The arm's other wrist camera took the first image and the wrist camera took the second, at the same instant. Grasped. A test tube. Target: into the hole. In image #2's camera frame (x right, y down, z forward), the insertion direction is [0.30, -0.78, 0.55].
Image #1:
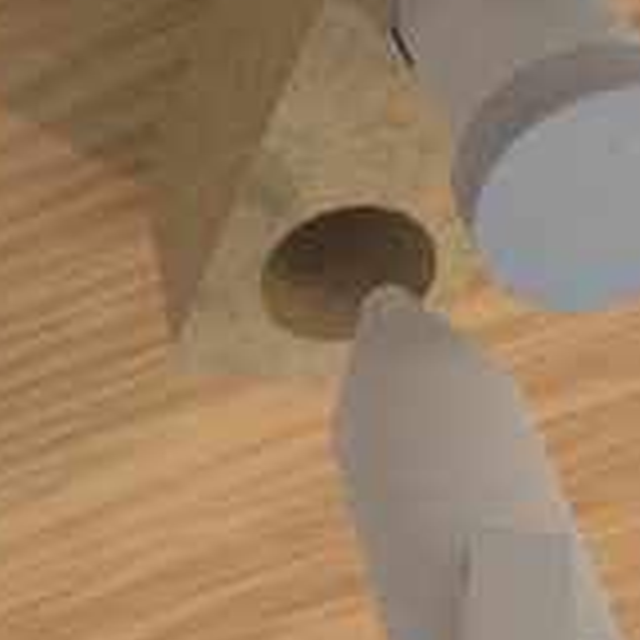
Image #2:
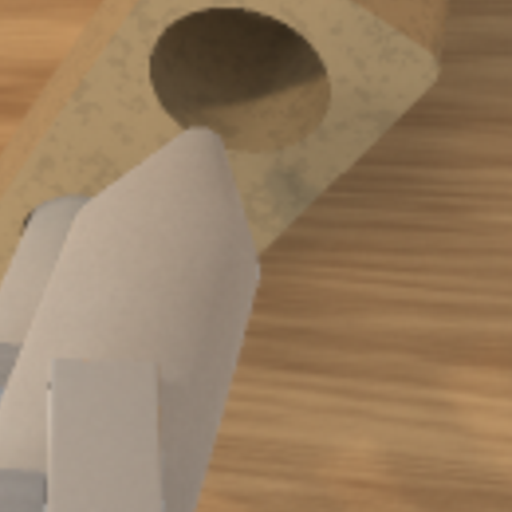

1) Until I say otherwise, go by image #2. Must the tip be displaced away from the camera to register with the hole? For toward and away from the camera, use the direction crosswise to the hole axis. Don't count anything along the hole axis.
No
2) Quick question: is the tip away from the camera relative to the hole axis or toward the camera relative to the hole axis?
Away
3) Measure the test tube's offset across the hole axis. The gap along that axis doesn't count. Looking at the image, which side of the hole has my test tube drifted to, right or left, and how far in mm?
Left, 2.2 mm
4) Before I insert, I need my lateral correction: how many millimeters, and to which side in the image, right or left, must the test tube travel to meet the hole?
2.2 mm, right
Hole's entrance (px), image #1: (349, 276)
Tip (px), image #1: (384, 302)
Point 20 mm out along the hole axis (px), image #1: (381, 376)
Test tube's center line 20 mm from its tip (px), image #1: (421, 409)
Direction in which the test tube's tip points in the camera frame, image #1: [-0.26, -0.81, 0.53]
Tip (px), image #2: (202, 144)
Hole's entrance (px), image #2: (239, 82)
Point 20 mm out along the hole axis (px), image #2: (208, 177)
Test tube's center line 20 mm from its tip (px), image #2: (167, 246)
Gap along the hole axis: 10.1 mm
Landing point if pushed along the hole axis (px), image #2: (217, 98)
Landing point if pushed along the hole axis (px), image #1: (367, 254)
